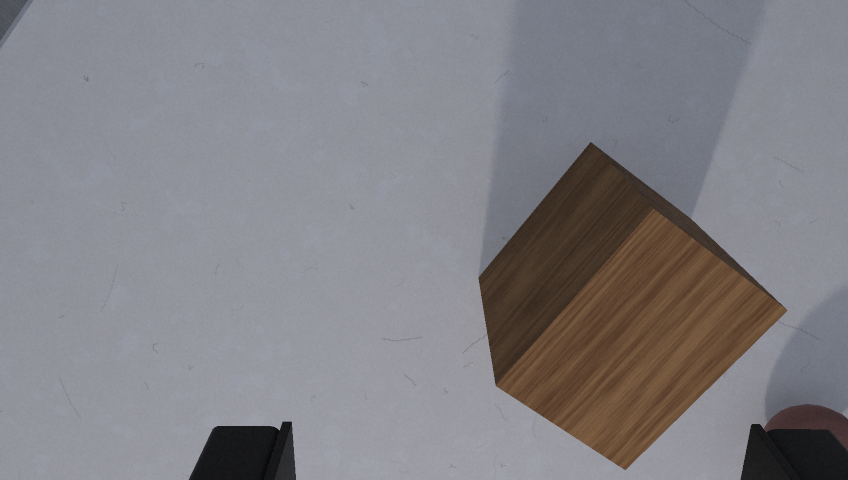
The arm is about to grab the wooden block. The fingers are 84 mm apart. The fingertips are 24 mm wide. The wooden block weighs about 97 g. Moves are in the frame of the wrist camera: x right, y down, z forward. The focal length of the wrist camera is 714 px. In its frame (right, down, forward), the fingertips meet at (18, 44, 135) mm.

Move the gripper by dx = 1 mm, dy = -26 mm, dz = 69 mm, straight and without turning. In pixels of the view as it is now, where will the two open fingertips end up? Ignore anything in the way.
(340, 304) and (635, 305)

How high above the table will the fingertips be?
34 mm

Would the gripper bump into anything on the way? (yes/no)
yes
